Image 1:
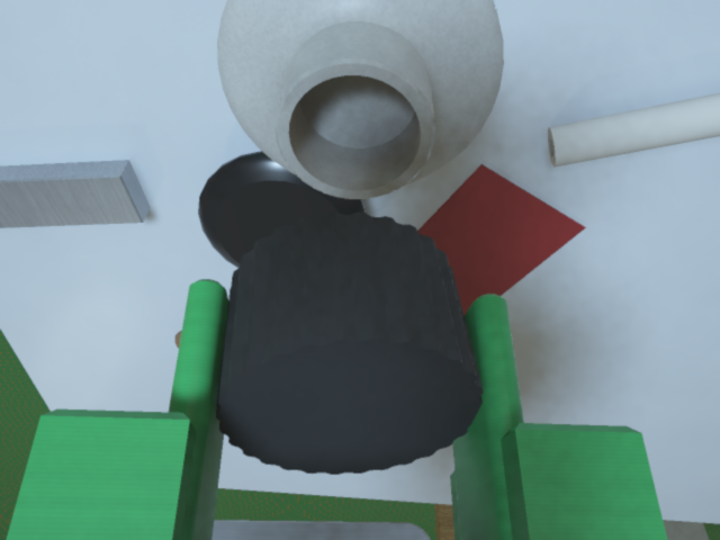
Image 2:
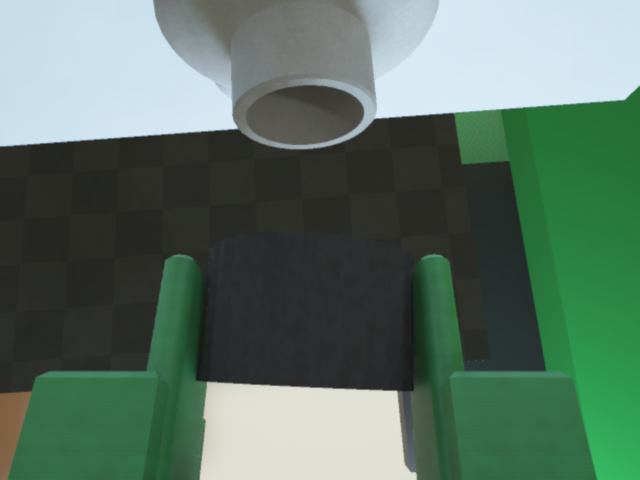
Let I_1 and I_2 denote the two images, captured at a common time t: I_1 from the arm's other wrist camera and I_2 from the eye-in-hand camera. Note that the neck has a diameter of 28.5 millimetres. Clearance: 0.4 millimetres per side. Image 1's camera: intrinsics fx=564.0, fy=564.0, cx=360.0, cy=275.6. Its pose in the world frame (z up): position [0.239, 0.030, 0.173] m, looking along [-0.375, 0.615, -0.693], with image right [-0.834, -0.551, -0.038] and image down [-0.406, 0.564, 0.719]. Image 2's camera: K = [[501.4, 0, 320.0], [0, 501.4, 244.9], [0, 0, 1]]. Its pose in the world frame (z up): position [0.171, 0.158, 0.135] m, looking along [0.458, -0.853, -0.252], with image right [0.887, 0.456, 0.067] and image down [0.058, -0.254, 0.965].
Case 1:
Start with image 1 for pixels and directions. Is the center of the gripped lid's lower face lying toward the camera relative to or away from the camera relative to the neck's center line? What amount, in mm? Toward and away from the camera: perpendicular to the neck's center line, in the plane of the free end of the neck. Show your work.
Image 1: leading end at (343, 296), neck at (354, 137)
Image 2: leading end at (311, 259), neck at (305, 118)
Let g be the gap along the axis, d the offset away from image 1's camera, and s the offset to the right in image 1
s ≈ 0.3 mm
In image 1 it looks 23.2 mm out along the axis: 0.54 g + 0.84 d = 23.2
In image 2 it looks 22.8 mm out along the axis: 0.88 g - 0.48 d + 0.01 s = 22.8
Solving: g = 30.3 mm, d = 8.1 mm
So: away, 8.1 mm
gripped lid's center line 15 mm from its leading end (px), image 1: (349, 382)
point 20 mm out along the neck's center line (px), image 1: (348, 209)
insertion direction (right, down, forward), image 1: [0.04, -0.72, 0.69]
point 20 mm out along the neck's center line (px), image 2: (311, 214)
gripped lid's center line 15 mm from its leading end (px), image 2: (306, 351)
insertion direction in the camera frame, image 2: [-0.07, -0.97, 0.25]
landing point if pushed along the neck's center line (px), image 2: (301, 96)
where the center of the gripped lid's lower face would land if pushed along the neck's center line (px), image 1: (353, 175)
